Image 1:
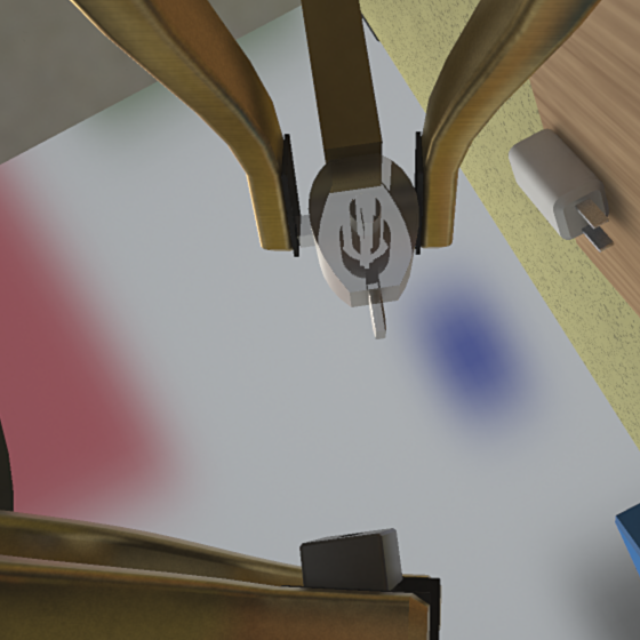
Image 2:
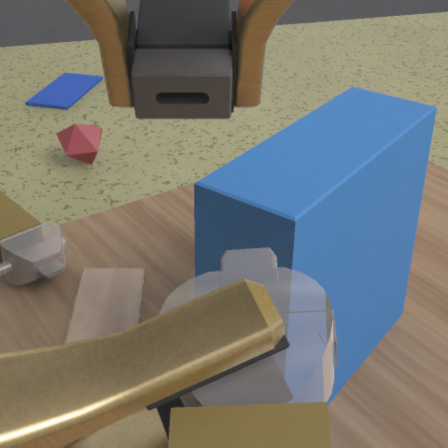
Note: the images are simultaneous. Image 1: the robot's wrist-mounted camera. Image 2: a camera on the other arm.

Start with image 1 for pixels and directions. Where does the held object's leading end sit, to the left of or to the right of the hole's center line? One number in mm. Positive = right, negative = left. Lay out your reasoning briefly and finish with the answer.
Tip at (380, 335), hole at (350, 535)
Gap along the axis ≈ 28.0 mm
Pushed straight in, it lands at (406, 525)
Its miss has a component of 56.0 px right
Scale that way ≈ 7.3 px/mm
Offset = 56.0 / 7.3 = 7.7 mm
Final answer: 7.7
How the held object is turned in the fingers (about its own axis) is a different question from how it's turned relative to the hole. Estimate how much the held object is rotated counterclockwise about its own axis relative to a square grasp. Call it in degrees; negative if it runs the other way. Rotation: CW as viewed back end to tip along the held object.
1
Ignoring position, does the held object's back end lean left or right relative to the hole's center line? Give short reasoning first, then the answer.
Tip at (380, 335)
50 mm back along its center line: (332, 33)
If it were straight, that would be at (341, 36)
The difference has a component of 8.1 px left
At about 6.17 px/mm, that's 8.1 / 6.17 = 1.3 mm
Its back end leans asin(1.3 / 50) = 1° that way, so its tip points right
Final answer: Left
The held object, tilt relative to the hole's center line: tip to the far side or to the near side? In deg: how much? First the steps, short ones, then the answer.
Tip at (380, 335)
50 mm back along its center line: (332, 33)
If it were straight, that would be at (341, 36)
The difference has a component of 3.9 px to the near side
At about 3.33 px/mm, that's 3.9 / 3.33 = 1.2 mm
Its back end leans asin(1.2 / 50) = 1° that way, so its tip points to the far side
Final answer: Far side, 1 degree
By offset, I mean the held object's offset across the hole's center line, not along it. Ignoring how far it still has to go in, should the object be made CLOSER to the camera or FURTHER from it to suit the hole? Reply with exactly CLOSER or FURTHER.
CLOSER
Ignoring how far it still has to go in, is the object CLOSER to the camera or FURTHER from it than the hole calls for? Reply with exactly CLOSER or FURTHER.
FURTHER
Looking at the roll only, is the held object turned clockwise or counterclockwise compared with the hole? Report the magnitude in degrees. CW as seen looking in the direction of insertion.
Counterclockwise, 8 degrees
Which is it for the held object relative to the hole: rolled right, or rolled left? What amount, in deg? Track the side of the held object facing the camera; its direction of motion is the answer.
Right, 8 degrees
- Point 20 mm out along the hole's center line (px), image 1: (332, 385)
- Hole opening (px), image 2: (182, 98)
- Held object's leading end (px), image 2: (248, 252)
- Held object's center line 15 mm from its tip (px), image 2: (249, 339)
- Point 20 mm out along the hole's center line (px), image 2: (179, 185)
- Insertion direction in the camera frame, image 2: [0.00, -0.74, 0.67]
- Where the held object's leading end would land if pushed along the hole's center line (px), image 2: (242, 125)
